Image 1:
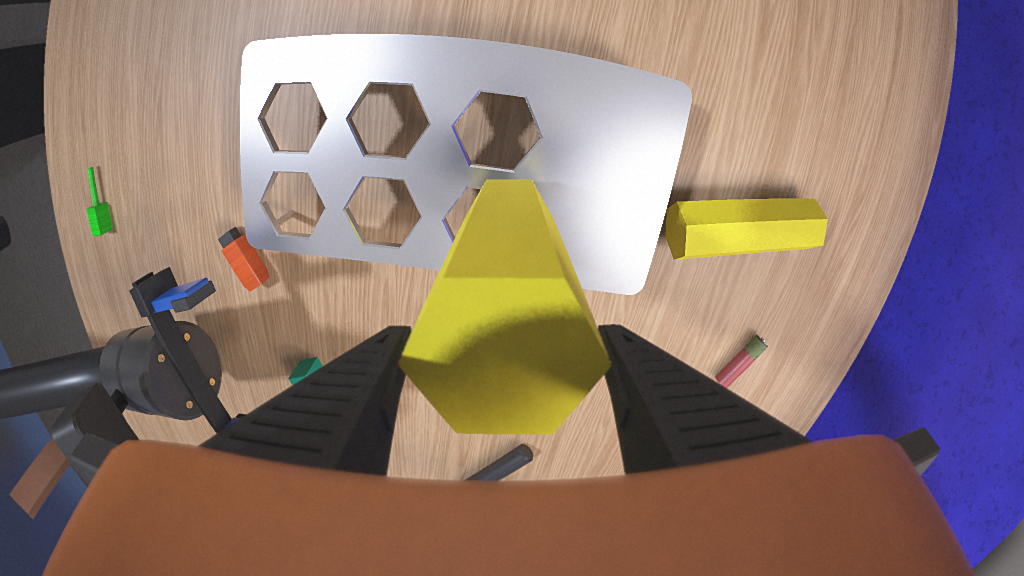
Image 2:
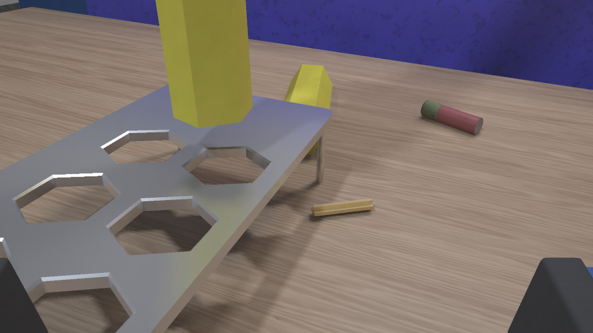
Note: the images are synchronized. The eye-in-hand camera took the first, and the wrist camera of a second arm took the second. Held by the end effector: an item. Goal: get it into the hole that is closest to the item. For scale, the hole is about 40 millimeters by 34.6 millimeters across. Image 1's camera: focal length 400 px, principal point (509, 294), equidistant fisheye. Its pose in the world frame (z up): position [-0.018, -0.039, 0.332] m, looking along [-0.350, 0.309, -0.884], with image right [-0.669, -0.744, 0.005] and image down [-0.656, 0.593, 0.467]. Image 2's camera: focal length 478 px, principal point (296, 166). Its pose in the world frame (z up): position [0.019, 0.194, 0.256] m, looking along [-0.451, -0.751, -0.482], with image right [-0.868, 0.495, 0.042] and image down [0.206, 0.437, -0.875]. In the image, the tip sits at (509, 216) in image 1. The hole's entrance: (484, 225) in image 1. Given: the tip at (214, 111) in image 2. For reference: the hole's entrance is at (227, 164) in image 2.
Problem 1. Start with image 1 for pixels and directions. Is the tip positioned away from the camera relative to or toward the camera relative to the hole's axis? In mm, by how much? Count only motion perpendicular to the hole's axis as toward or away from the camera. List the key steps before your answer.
Image 1: tip at (509, 216), hole at (484, 225)
Image 2: tip at (214, 111), hole at (227, 164)
Let g be the gap along the axis, d the offset away from image 1's camera, and s the offset to the right in image 1
s ≈ 10.8 mm
In image 1 it looks -5.3 mm out along the axis: 0.31 g + 0.95 d - 0.08 s = -5.3
In image 2 it looks 24.9 mm out along the axis: 0.88 g - 0.21 d + 0.43 s = 24.9
Solving: g = 20.3 mm, d = -11.3 mm
Answer: toward, 11.3 mm

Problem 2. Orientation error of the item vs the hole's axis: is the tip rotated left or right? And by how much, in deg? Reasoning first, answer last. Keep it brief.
Tip at (509, 216)
50 mm back along its center line: (507, 253)
If it were straight, that would be at (509, 263)
The difference has a component of 2.7 px left
At about 3.22 px/mm, that's 2.7 / 3.22 = 0.8 mm
Its rear end leans asin(0.8 / 50) = 1° that way, so its tip points right
Answer: right, 1°

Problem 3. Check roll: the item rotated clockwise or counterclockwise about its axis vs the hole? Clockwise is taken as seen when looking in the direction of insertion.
counterclockwise
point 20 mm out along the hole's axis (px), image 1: (481, 239)
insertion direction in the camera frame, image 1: [-0.01, -0.47, 0.88]
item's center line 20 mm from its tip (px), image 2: (209, 70)
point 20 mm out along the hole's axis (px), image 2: (226, 125)
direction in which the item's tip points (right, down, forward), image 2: [0.02, 0.88, 0.48]
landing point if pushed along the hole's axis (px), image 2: (215, 150)
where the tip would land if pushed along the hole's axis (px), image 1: (508, 204)
